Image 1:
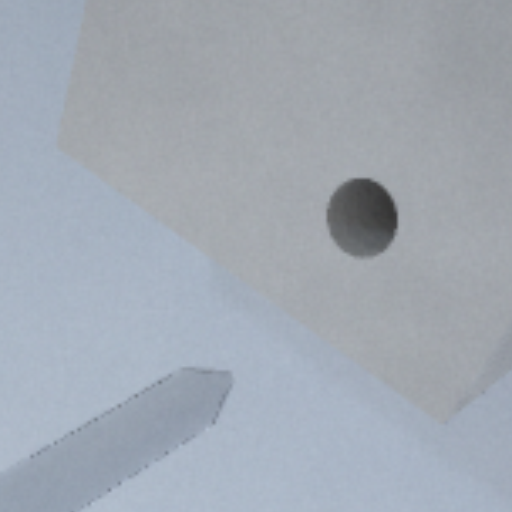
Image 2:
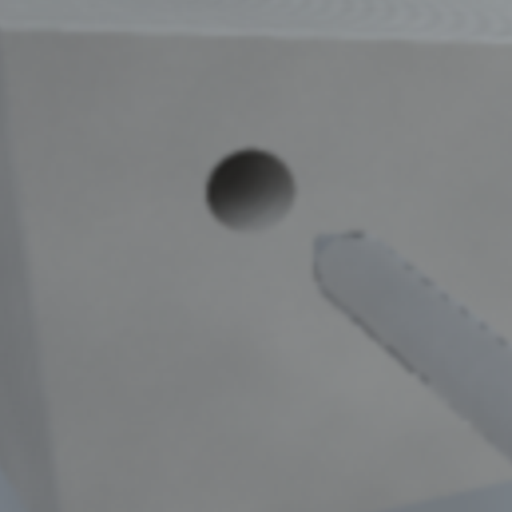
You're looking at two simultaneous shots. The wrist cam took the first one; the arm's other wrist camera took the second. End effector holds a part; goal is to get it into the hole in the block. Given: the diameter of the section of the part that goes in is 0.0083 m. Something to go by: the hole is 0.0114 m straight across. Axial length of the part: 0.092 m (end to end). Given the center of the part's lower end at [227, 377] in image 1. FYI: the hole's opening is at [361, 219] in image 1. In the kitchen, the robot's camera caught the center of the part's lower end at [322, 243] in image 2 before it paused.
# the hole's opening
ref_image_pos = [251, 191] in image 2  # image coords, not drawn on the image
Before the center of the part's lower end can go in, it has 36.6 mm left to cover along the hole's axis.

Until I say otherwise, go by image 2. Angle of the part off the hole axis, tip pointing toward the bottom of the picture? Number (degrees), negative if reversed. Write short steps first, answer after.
Tip at [322, 243]
30 mm back along its center line: [460, 359]
If it were straight, that would be at [460, 359]
The difference has a component of 0.0 px toward the bottom of the picture
At about 8.97 px/mm, that's 0.0 / 8.97 = 0.0 mm
Its tail end leans asin(0.0 / 30) = 0° that way
So: 0
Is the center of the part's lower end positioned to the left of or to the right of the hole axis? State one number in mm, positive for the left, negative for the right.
+4.4
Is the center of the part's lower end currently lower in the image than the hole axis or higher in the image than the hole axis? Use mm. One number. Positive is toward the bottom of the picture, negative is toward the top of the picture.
-9.1
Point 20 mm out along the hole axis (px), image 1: [282, 261]
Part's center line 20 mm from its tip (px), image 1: [126, 439]
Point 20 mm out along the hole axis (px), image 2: [317, 247]
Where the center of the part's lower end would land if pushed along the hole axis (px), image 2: [194, 136]
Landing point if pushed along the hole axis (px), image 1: [375, 287]
